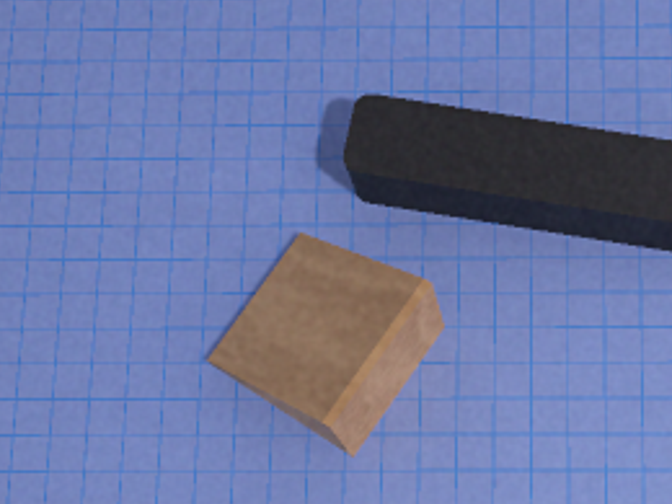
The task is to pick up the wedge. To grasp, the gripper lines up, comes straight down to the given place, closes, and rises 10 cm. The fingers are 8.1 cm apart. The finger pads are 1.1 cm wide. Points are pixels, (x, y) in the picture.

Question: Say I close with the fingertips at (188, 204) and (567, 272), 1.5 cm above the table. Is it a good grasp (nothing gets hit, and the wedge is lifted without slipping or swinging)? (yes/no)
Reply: no
